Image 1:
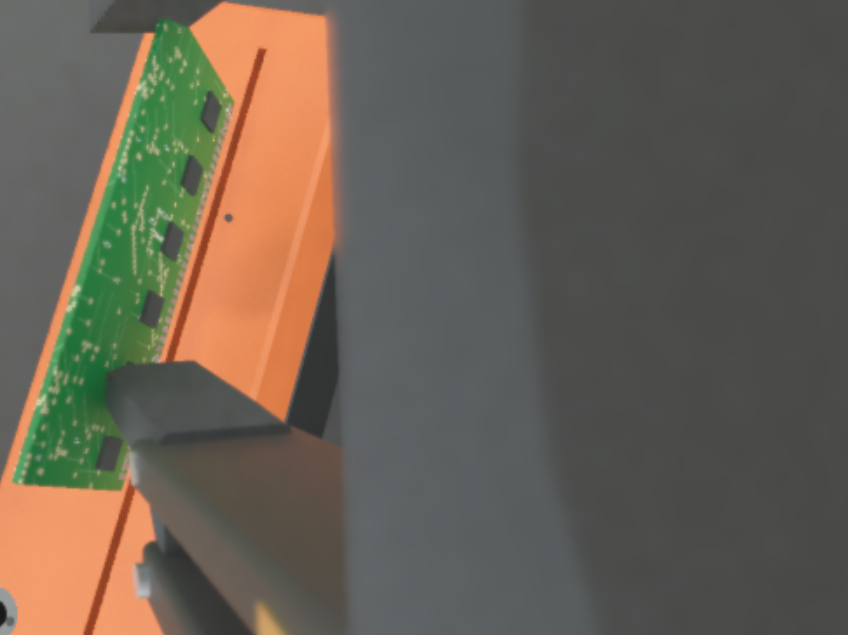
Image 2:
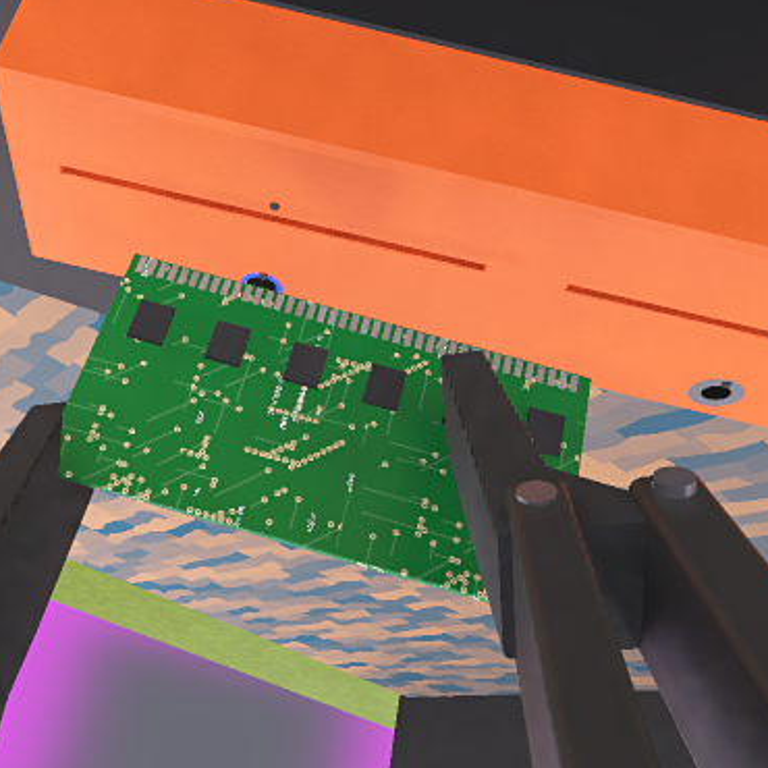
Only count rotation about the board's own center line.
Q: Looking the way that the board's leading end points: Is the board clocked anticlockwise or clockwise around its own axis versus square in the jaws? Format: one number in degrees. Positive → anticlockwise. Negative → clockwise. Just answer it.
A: -13.4

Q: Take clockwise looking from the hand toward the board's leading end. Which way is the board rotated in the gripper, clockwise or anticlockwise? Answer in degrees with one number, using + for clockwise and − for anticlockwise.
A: 13.4

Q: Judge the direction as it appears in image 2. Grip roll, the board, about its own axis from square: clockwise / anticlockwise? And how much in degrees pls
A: Clockwise, 13.4 degrees
